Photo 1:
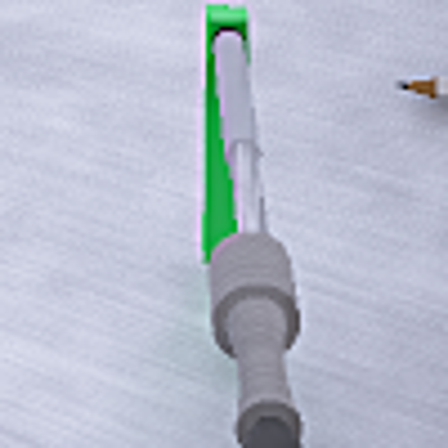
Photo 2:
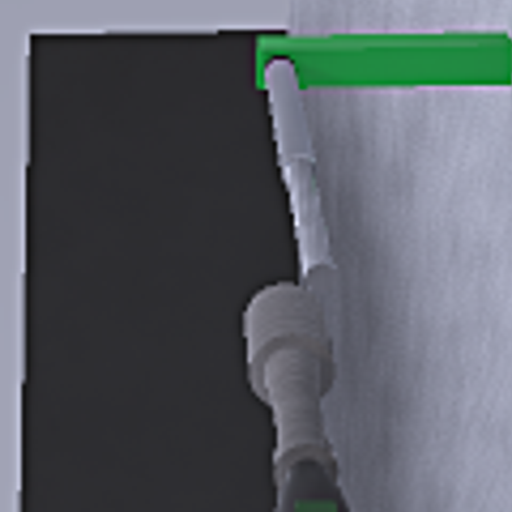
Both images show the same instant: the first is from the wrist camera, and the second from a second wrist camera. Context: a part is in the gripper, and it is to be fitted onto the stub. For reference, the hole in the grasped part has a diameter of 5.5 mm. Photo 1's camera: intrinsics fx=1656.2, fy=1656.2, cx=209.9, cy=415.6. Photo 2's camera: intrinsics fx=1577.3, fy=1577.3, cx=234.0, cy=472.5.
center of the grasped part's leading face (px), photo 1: [249, 268]
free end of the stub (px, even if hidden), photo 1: [258, 275]
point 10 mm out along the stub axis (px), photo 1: [262, 302]
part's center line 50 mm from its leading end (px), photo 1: [269, 435]
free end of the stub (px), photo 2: [320, 277]
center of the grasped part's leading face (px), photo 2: [284, 320]
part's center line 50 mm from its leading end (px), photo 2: [306, 477]
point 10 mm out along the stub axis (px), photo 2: [325, 302]
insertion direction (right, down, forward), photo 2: [-0.03, -0.50, 0.87]
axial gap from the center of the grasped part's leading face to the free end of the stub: 11 mm
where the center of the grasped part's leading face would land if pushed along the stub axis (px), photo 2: [280, 291]
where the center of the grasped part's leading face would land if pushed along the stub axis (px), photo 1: [245, 237]

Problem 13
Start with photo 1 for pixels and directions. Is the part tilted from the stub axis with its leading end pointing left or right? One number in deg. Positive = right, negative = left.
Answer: 0

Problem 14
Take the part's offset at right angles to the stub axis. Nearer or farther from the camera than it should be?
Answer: nearer

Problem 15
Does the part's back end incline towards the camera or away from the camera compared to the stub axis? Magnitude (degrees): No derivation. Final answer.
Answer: 0°

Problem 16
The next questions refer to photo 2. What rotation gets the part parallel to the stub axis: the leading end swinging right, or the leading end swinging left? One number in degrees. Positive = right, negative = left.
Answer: 0
